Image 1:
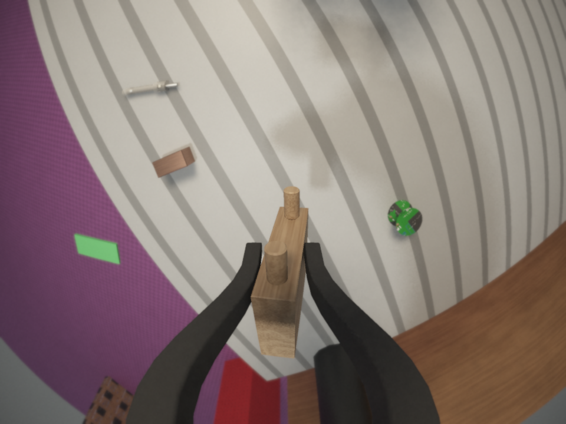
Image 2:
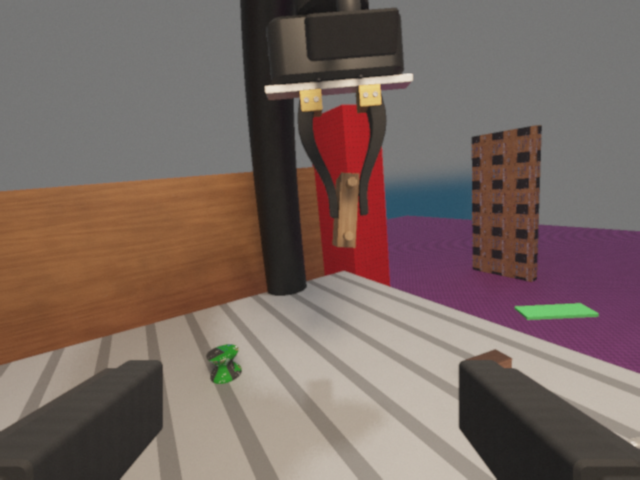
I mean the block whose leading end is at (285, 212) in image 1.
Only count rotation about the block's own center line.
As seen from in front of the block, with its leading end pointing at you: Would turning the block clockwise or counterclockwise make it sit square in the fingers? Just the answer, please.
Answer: counterclockwise

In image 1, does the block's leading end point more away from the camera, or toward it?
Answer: toward

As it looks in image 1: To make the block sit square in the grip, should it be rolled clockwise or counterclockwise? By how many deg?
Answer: counterclockwise, 9°
